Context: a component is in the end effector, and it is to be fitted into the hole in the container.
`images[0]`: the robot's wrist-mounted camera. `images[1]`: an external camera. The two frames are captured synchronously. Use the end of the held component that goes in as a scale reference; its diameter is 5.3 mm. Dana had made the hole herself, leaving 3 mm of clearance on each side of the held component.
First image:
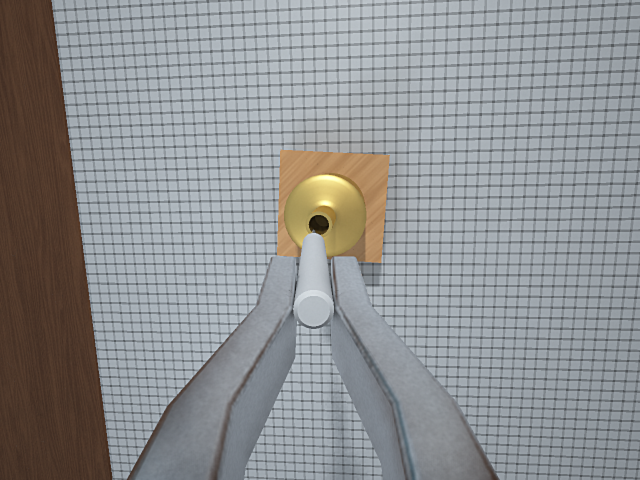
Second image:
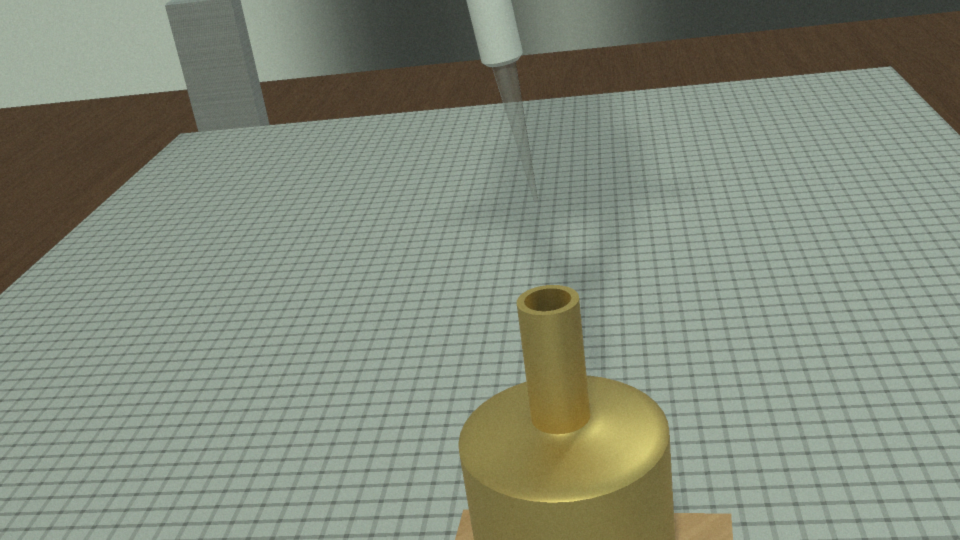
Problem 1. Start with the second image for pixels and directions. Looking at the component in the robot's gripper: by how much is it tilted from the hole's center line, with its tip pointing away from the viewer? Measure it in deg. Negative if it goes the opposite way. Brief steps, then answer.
Tip at (536, 201)
30 mm back along its center line: (506, 75)
If it were straight, that would be at (521, 73)
The difference has a component of 0.5 px away from the viewer
At about 1.25 px/mm, that's 0.5 / 1.25 = 0.4 mm
Its back end leans asin(0.4 / 30) = 1° that way, so its tip points toward the viewer
Final answer: -1

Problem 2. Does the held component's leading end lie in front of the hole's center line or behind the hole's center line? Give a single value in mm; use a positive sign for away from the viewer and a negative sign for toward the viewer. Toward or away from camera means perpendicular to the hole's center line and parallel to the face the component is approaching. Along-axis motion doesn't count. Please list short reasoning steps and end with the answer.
Tip at (536, 201), hole at (547, 299)
Gap along the axis ≈ 25.9 mm
Pushed straight in, it lands at (547, 301)
Its miss has a component of 1.6 px toward the viewer
Scale that way ≈ 1.98 px/mm
Offset = 1.6 / 1.98 = 0.8 mm
Final answer: -0.8

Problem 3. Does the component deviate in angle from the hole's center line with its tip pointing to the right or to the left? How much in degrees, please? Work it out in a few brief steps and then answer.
Tip at (536, 201)
30 mm back along its center line: (506, 75)
If it were straight, that would be at (521, 73)
The difference has a component of 15.6 px to the left
At about 4.67 px/mm, that's 15.6 / 4.67 = 3.3 mm
Its back end leans asin(3.3 / 30) = 6° that way, so its tip points to the right
Final answer: Right, 6 degrees
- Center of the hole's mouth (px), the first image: (318, 224)
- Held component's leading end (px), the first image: (313, 230)
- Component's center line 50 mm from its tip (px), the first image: (313, 252)
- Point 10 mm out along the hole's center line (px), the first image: (316, 227)
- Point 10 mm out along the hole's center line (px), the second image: (543, 262)
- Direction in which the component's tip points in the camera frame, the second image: [0.24, 0.88, 0.42]
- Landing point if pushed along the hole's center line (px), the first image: (318, 223)

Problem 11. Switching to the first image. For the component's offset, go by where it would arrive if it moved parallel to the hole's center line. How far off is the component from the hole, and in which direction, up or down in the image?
0.8 mm up
